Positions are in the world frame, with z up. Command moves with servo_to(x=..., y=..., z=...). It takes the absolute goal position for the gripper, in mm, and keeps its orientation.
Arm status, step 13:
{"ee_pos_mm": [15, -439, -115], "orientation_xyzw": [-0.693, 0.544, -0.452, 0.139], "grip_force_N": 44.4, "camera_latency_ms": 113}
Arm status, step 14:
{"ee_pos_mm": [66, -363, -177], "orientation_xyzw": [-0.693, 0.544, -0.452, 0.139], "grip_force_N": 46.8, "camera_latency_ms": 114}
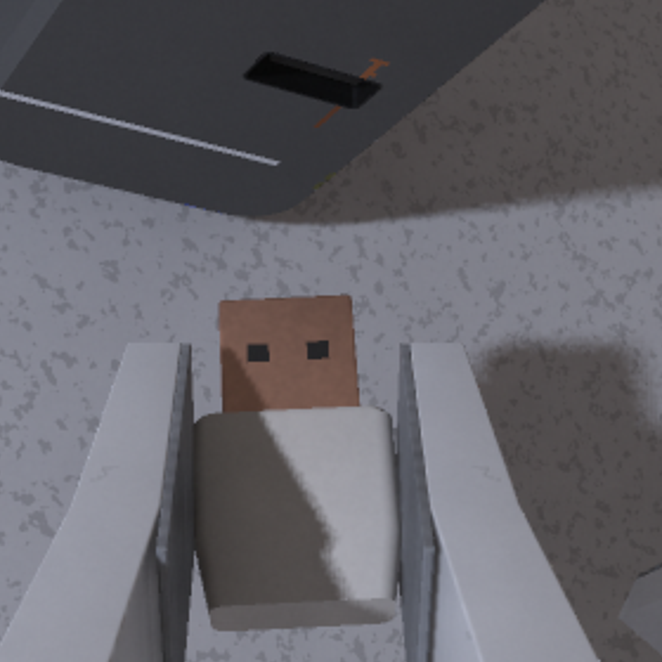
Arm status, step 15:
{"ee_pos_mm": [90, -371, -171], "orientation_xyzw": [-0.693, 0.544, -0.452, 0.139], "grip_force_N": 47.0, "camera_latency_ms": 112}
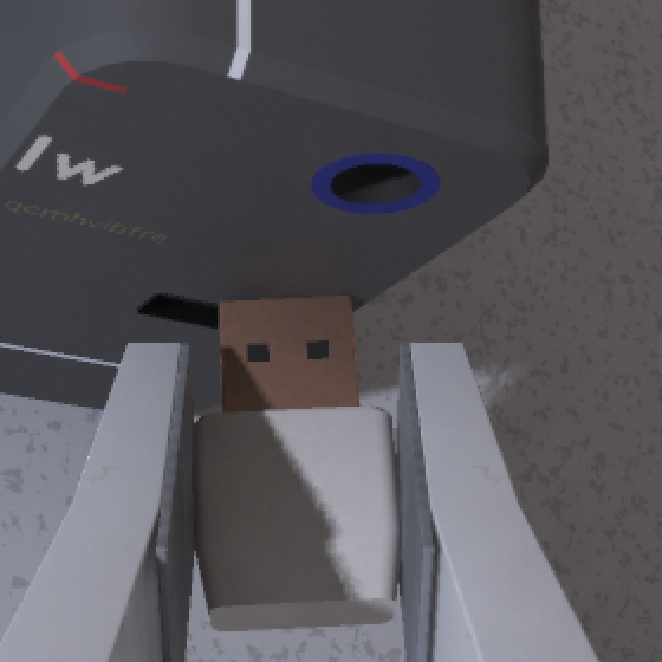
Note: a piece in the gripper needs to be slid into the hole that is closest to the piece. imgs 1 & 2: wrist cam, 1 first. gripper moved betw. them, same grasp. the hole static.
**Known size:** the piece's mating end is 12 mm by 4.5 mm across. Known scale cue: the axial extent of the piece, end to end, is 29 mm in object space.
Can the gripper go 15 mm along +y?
servo_to(x=90, y=-356, z=-171)
